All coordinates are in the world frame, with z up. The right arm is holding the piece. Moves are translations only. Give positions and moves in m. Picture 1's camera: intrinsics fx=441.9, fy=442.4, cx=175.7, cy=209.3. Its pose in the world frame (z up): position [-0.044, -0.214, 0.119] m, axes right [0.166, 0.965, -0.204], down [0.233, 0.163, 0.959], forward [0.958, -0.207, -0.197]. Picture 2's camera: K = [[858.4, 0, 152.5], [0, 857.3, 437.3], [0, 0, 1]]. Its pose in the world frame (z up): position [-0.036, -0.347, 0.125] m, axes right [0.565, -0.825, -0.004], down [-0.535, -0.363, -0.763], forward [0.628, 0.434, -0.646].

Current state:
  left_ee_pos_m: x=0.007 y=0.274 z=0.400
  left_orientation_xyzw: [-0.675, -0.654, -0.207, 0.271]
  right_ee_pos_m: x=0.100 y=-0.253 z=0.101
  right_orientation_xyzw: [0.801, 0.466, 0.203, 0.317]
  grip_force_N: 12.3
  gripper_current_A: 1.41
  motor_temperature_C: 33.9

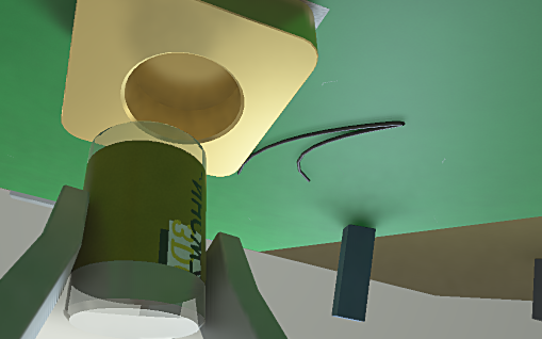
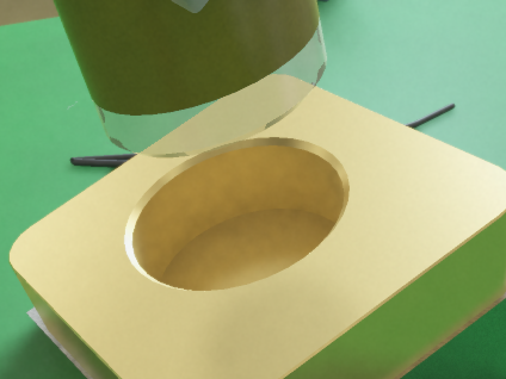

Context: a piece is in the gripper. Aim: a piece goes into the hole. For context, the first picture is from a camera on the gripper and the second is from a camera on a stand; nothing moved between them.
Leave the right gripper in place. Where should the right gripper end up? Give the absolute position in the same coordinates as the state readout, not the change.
x=0.100 y=-0.253 z=0.101
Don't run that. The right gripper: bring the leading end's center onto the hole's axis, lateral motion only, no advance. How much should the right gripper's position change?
x=0.006 y=0.009 z=0.001
